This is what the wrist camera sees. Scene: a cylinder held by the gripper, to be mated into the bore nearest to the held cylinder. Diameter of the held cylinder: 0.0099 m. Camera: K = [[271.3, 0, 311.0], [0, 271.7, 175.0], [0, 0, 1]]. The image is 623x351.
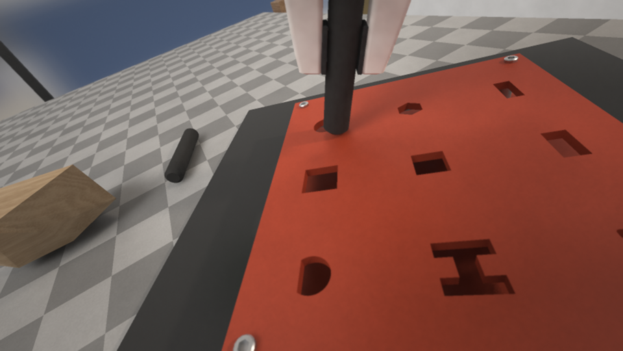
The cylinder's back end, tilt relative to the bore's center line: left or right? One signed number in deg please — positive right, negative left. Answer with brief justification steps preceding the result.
Tip at [335, 129]
30 mm back along its center line: [342, 51]
If it were straight, that would be at [315, 51]
The difference has a component of 24.9 px right
At about 3.21 px/mm, that's 24.9 / 3.21 = 7.8 mm
Its back end leans asin(7.8 / 30) = 15° that way, so its tip points left
So: 15

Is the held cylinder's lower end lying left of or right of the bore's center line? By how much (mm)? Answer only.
3.5 mm right

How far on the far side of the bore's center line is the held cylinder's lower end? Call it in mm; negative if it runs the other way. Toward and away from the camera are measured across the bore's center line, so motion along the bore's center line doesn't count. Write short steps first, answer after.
Tip at [335, 129], bore at [325, 125]
Gap along the axis ≈ 1.1 mm
Pushed straight in, it lands at [336, 131]
Its miss has a component of 9.5 px closer to the camera
Scale that way ≈ 1.25 px/mm
Offset = 9.5 / 1.25 = 7.6 mm
So: -7.6

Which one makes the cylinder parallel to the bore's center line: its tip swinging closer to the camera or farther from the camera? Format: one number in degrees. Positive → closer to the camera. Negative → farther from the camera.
8

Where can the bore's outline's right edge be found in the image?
[338, 121]

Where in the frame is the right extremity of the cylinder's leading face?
[344, 128]

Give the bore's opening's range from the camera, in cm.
11.5 cm

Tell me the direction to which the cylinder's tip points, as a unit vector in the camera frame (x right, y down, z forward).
[0.00, 0.69, 0.73]

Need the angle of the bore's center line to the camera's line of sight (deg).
61
